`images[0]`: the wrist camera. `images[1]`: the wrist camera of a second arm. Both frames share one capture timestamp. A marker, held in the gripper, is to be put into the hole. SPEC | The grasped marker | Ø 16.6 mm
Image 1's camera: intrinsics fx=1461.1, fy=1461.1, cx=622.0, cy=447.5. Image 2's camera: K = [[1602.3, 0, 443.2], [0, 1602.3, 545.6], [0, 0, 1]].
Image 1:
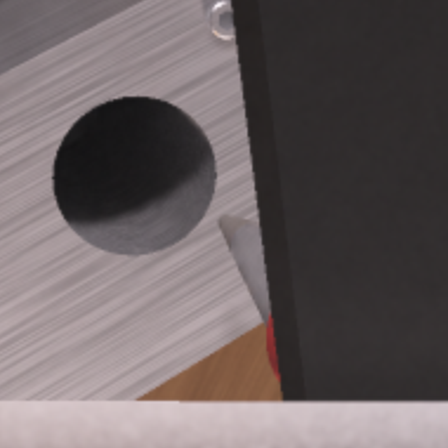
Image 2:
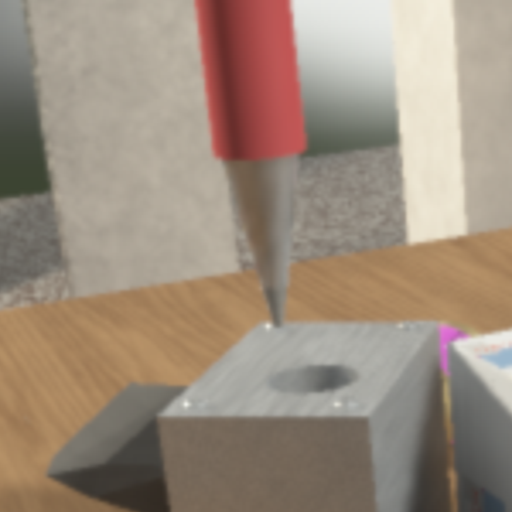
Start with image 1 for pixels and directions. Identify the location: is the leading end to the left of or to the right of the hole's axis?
Right
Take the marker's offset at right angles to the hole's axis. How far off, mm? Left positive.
-6 mm
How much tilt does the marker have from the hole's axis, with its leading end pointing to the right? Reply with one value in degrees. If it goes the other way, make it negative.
0
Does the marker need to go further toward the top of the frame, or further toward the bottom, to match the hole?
Further toward the top
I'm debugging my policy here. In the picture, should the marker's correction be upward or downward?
Upward
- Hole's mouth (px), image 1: [137, 177]
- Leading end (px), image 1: [225, 221]
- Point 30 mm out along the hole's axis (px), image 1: [236, 265]
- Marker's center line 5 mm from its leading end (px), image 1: [242, 236]
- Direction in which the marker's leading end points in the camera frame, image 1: [-0.56, -0.41, 0.72]
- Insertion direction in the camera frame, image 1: [-0.56, -0.41, 0.72]
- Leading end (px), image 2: [278, 327]
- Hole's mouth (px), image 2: [313, 378]
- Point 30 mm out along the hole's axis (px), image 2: [297, 222]
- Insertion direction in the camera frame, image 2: [0.07, 0.92, 0.39]
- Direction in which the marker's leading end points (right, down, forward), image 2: [0.07, 0.92, 0.39]
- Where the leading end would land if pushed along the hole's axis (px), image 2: [285, 385]
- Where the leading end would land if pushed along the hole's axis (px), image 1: [189, 191]
